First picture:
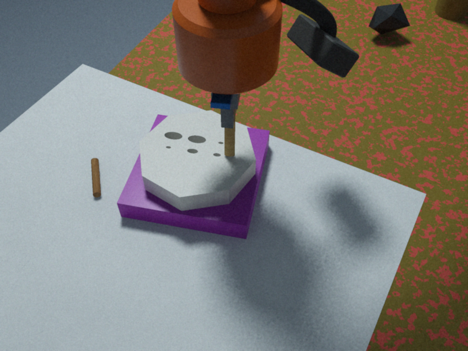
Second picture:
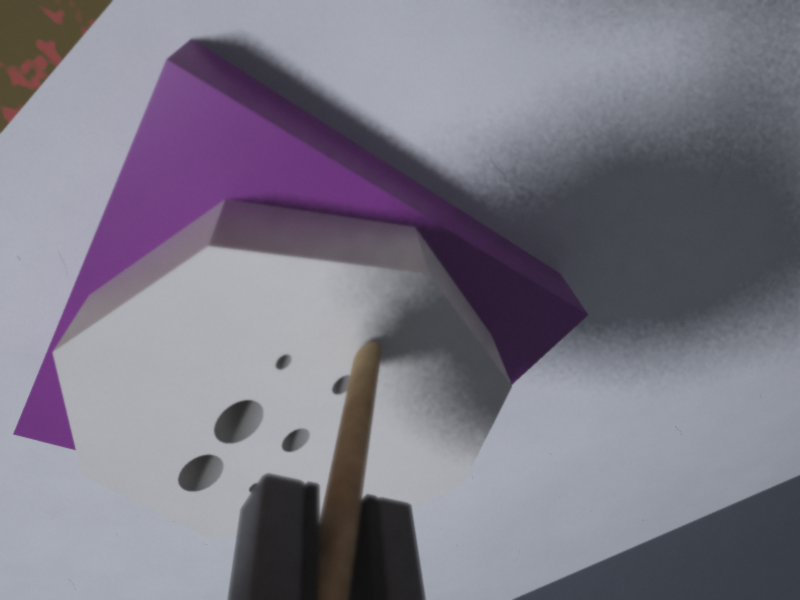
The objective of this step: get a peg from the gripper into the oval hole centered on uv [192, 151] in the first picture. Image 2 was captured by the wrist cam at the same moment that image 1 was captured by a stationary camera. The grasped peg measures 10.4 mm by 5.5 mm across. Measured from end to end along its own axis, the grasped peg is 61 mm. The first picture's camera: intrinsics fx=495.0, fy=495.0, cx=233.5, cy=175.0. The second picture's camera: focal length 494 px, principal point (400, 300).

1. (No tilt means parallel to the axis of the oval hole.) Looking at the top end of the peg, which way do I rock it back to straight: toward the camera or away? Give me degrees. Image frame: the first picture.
Toward the camera, 11°

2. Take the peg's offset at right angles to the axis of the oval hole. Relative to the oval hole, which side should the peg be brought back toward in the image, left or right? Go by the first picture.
Left

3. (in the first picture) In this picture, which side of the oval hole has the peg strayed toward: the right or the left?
It has strayed toward the right.

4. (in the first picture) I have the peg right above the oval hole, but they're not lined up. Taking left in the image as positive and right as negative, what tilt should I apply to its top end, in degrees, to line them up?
2°

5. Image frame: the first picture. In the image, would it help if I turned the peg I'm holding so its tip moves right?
Yes

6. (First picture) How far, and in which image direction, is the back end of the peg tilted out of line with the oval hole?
2° to the right

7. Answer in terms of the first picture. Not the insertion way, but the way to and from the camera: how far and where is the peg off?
9.8 mm too close to the camera

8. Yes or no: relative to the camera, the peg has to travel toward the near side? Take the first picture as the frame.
No

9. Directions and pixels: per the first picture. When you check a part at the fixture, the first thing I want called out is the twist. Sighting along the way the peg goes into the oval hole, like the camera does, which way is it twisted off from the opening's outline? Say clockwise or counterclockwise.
counterclockwise

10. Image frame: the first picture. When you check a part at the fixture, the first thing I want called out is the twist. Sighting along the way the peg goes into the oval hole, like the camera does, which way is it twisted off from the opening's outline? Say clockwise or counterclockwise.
counterclockwise

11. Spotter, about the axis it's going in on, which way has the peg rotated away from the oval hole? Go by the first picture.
Counterclockwise
